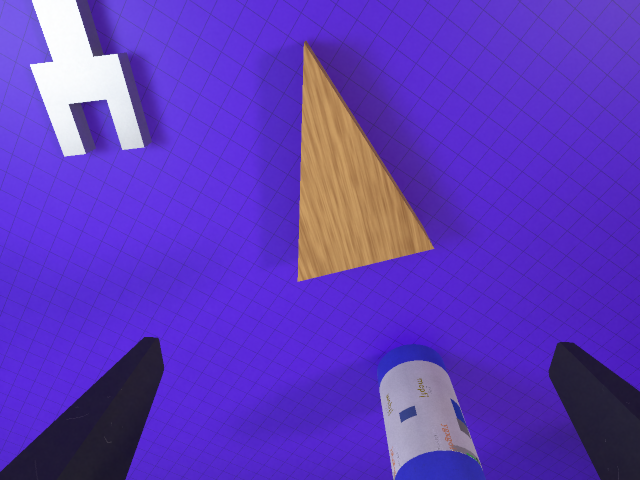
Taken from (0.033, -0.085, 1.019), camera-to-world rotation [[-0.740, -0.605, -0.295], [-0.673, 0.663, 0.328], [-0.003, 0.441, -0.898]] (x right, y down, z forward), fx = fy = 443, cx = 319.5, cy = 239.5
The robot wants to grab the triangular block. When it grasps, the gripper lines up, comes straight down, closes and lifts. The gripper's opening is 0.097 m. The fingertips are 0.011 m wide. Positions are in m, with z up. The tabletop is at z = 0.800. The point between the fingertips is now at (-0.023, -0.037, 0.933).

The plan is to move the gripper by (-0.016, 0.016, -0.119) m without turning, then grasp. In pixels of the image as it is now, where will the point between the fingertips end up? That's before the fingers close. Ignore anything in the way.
(340, 232)

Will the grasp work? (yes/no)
yes
